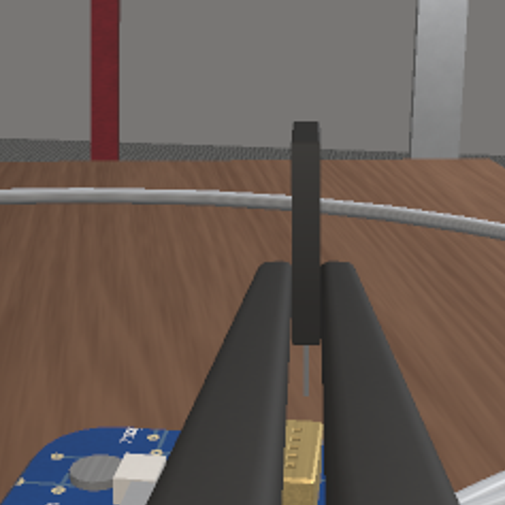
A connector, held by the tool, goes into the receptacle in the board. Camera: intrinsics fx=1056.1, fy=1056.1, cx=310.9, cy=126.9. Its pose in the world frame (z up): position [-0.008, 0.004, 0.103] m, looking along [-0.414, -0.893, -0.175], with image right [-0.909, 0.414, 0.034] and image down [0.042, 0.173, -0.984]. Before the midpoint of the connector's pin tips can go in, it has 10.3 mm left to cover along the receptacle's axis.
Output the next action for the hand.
Turn the connector 4° clockwise, as seen from its top. Move the connector 1 mm to the left and 1 mm away from the viewer. Then guide it straight in.

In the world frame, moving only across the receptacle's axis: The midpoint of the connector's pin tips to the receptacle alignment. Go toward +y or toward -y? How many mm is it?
1 mm -y

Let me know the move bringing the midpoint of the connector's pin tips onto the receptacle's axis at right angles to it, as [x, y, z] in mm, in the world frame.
[0.9, -1.2, 0.0]

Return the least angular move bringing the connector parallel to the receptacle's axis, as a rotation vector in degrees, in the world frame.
[0, -2, 0]

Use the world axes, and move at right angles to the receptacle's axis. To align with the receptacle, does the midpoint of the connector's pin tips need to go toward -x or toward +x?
+x

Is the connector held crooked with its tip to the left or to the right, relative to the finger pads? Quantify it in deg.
0°

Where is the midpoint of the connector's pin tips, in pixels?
[306, 377]

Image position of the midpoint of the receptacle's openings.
[293, 447]

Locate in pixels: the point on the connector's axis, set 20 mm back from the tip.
[306, 231]

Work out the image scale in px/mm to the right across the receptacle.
7.5

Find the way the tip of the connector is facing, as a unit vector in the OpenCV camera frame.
[0.00, 0.98, 0.19]

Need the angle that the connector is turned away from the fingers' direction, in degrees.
90

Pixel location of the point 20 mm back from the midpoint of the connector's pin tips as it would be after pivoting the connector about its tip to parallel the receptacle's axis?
[311, 230]

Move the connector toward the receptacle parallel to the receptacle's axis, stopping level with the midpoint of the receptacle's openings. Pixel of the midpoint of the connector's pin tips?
[303, 450]
